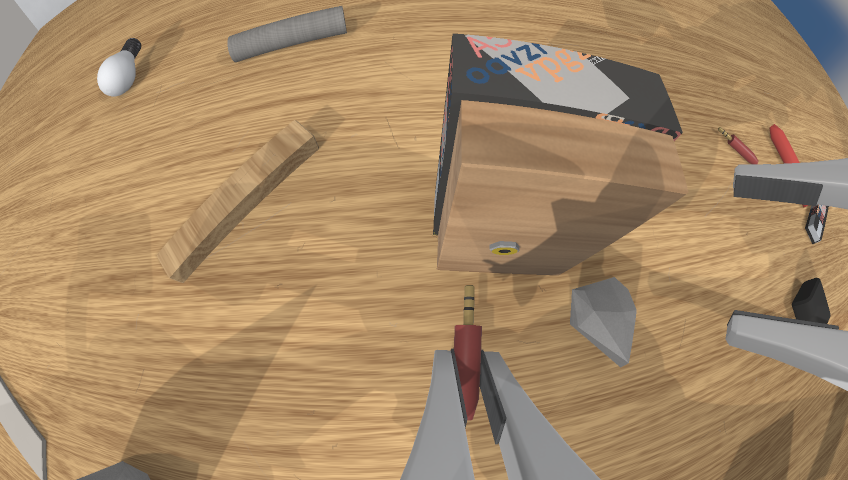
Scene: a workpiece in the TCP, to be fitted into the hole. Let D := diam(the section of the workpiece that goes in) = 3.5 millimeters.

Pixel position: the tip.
(469, 285)

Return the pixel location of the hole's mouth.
(504, 251)

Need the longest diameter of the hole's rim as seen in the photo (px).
12

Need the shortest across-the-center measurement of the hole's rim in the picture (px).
4

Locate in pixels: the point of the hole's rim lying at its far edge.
(504, 253)

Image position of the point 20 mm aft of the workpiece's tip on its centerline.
(467, 344)

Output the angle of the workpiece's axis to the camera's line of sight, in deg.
77.6

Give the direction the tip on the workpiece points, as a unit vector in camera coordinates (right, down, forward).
[0.06, -0.94, 0.34]

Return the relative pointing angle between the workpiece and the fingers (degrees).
56.9

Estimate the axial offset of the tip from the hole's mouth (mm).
9.2

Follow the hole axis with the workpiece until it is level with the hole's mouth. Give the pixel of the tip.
(470, 259)

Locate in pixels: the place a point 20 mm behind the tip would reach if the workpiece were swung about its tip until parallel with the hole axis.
(467, 344)

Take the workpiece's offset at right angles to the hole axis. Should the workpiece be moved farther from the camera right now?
No

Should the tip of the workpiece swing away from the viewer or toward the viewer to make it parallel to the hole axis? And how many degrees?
1.4° toward
